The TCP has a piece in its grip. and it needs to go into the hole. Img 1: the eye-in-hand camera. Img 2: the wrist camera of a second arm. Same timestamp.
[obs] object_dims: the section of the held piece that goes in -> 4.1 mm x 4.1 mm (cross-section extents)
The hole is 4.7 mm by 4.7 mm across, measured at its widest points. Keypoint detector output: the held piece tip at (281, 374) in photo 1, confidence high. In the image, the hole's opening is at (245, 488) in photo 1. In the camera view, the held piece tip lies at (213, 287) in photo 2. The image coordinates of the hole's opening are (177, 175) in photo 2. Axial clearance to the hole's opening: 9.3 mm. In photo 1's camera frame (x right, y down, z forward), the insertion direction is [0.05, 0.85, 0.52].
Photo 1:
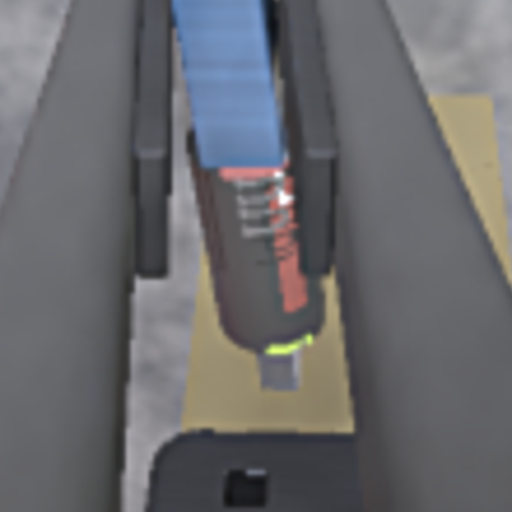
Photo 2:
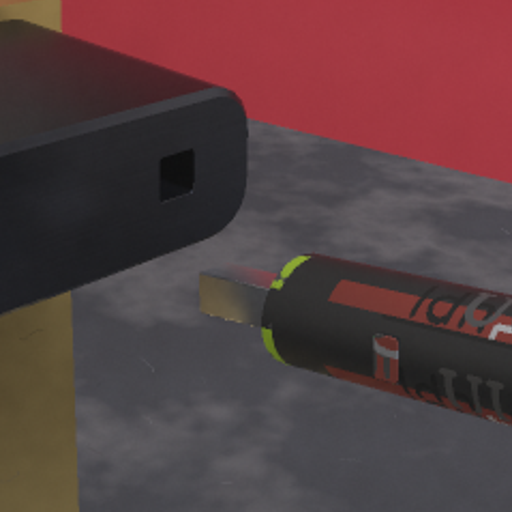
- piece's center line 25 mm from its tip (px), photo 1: (259, 228)
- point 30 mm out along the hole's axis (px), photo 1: (233, 289)
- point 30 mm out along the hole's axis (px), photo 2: (412, 269)
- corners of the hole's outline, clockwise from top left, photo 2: (159, 159), (194, 148), (193, 191), (159, 203)
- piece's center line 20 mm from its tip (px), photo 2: (380, 327)
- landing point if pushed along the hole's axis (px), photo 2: (148, 257)
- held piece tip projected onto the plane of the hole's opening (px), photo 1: (284, 432)
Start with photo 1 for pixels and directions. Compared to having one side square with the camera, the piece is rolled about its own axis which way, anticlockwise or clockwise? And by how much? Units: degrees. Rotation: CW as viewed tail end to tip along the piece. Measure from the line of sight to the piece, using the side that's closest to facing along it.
Hard to tell from this view: somewhere between 24° clockwise and 11° anticlockwise. A closer look or another angle would help.
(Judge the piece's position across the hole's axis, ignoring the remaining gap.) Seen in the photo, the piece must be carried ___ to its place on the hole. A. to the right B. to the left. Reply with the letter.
B
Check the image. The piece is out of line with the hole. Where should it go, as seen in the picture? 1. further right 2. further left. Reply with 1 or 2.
2
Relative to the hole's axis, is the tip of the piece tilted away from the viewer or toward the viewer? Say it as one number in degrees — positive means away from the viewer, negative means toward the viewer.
7
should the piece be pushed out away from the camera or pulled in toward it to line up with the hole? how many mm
pulled in toward the camera, 7 mm
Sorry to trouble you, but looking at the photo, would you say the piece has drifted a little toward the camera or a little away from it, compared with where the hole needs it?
away
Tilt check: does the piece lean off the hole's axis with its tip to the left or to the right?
right
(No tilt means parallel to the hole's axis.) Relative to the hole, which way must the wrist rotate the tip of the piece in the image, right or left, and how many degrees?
Left, 4 degrees
